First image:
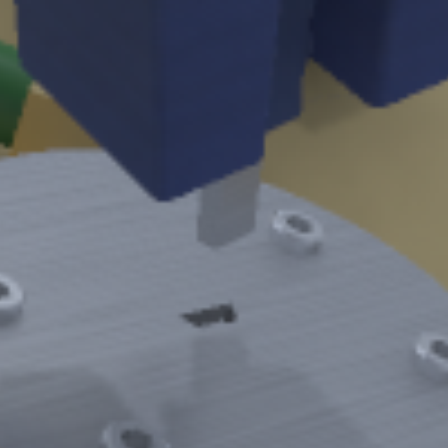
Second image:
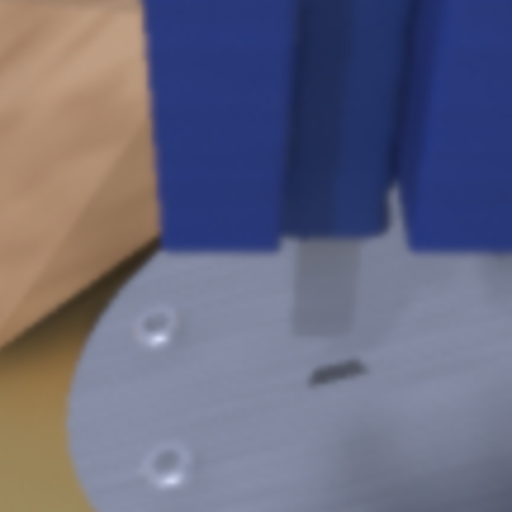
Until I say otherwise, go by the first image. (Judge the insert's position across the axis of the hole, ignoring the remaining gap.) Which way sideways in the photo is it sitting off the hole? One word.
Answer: left
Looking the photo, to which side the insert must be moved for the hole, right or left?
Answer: Right
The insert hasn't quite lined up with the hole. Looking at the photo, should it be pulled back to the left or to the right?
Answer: It should be pulled back to the right.
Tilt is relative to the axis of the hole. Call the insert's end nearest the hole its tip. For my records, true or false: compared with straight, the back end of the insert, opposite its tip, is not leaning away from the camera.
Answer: True
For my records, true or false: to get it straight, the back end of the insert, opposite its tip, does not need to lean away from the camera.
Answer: False
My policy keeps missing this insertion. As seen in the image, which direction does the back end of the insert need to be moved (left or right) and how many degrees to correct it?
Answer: Right, 11 degrees
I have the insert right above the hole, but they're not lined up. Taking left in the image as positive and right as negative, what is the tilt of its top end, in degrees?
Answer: 11°
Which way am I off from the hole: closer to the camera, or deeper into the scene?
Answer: Deeper into the scene.
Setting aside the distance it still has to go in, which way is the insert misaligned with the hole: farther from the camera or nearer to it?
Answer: Farther
